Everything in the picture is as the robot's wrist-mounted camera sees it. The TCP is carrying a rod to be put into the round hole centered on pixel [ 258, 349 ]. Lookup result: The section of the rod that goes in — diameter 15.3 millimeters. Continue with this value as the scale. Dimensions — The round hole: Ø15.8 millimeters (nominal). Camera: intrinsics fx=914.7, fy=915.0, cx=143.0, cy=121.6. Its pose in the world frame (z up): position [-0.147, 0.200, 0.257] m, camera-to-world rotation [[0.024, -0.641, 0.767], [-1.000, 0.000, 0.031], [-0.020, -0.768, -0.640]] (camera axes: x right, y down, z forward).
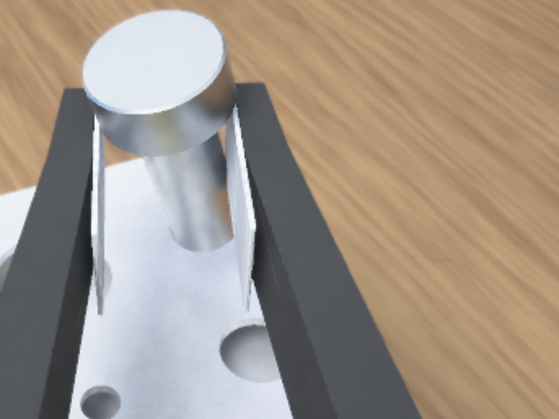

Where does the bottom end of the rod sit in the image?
[205, 221]
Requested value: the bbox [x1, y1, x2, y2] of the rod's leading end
[169, 193, 241, 252]
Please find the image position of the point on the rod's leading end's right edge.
[241, 220]
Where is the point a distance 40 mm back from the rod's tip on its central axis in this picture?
[161, 87]
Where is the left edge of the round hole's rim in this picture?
[219, 345]
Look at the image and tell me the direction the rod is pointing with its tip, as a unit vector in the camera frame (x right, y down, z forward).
[0.24, 0.67, 0.70]
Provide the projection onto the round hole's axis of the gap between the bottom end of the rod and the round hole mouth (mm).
15.5 mm
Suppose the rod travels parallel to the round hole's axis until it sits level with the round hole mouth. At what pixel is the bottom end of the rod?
[203, 271]
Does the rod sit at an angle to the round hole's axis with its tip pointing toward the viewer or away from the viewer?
away
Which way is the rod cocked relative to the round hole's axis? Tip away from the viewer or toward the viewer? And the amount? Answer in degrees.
away, 7.6°
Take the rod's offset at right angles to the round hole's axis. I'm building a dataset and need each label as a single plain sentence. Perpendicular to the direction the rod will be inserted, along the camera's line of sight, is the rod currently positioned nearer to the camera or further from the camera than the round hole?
It is positioned further from the camera.
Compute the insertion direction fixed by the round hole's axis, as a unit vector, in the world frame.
[0.00, 0.00, -1.00]
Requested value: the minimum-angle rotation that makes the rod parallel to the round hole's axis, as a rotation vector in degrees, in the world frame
[13, 6, 0]
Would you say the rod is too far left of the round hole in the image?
Yes
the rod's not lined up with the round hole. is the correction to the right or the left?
to the right
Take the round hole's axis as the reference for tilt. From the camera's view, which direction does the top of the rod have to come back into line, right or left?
Right
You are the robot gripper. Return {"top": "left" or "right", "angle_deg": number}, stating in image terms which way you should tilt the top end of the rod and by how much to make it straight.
{"top": "right", "angle_deg": 11.9}
